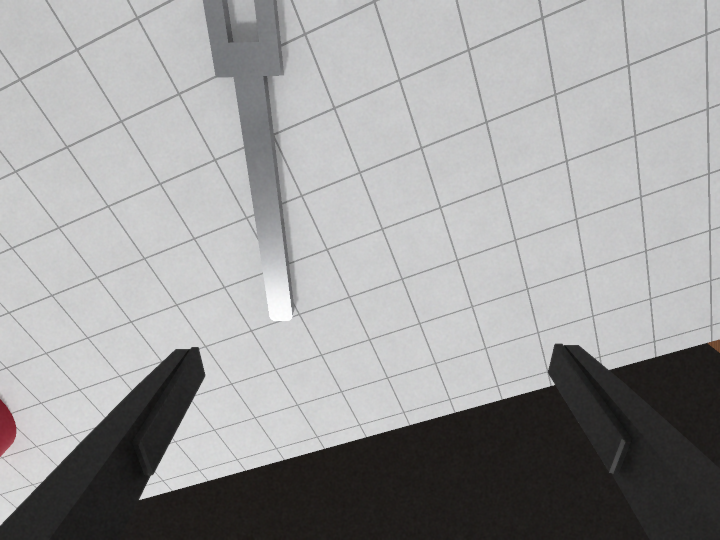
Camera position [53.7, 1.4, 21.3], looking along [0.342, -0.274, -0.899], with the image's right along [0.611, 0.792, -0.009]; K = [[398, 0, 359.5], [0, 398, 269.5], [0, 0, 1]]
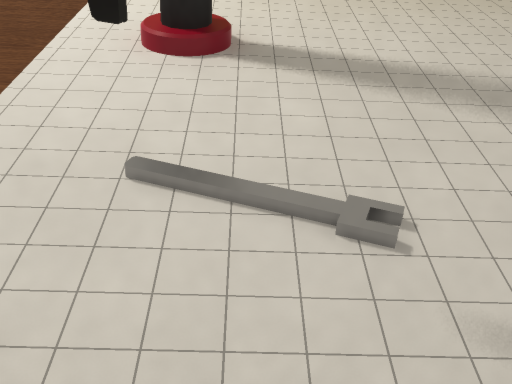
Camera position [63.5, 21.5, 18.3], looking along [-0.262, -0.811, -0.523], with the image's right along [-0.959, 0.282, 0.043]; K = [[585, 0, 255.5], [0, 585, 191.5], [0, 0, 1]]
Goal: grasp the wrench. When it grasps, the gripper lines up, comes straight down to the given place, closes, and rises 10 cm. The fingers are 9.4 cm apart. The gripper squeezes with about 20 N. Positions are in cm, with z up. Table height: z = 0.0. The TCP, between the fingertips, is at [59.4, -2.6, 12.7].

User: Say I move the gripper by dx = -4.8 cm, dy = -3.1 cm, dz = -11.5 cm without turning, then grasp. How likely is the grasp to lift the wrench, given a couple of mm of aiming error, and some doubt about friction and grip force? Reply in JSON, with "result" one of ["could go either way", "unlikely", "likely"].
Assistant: {"result": "unlikely"}
